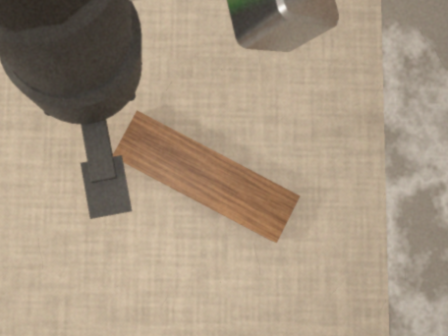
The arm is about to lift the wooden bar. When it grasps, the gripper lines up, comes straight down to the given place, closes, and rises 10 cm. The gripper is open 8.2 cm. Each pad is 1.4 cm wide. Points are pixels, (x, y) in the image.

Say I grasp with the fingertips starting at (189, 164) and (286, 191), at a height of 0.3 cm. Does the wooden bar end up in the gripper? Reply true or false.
false
